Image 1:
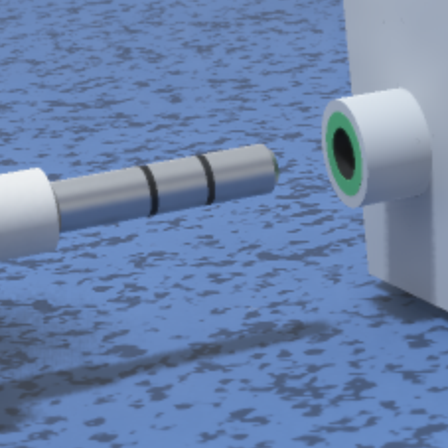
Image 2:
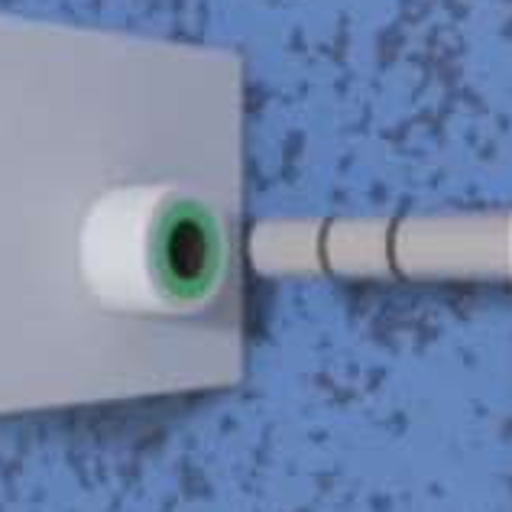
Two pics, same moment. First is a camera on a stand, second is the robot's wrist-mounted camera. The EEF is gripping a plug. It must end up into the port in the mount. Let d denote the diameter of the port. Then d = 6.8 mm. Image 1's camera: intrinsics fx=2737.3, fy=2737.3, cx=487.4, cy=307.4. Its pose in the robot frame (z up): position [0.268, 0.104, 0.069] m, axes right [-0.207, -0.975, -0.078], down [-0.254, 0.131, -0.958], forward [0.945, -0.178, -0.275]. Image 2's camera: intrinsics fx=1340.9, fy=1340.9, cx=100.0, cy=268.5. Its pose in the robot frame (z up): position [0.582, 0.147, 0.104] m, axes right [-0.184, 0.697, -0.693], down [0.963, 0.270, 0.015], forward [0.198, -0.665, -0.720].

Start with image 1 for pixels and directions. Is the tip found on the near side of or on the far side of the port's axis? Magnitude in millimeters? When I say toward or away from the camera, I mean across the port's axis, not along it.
near side, 0.2 mm
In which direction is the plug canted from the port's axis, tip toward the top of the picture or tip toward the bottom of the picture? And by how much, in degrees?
0.0°
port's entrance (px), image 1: (344, 153)
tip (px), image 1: (271, 167)
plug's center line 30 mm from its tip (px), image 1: (44, 209)
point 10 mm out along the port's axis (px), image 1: (271, 167)
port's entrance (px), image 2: (187, 249)
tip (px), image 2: (262, 247)
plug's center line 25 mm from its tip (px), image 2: (486, 245)
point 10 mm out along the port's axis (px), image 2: (261, 249)
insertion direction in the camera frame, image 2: [-0.72, -0.01, 0.69]
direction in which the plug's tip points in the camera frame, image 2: [-0.72, 0.00, 0.69]
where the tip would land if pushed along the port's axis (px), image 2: (187, 247)
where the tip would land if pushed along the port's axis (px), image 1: (344, 153)
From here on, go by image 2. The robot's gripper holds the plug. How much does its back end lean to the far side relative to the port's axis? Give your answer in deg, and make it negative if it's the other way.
0.0
